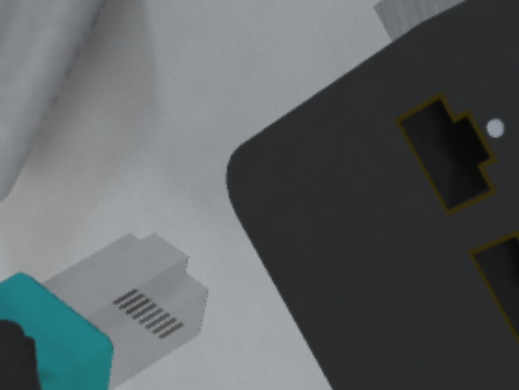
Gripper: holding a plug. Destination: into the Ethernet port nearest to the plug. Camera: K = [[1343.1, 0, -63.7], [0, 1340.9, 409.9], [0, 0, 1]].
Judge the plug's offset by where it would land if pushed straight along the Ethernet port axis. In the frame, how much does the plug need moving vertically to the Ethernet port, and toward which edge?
2.6 mm, toward the bottom edge

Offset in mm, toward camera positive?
-2.0 mm

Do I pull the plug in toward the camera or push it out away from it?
Pull it in toward the camera, 2.0 mm.

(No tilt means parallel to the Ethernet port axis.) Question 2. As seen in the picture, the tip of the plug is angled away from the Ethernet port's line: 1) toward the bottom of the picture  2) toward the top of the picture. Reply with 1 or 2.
2

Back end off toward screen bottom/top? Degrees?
Toward screen bottom, 2°

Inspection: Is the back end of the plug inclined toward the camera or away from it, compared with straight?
The back end is inclined 3° toward the camera.

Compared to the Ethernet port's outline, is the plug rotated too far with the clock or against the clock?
against

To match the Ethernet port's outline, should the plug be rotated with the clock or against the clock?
with
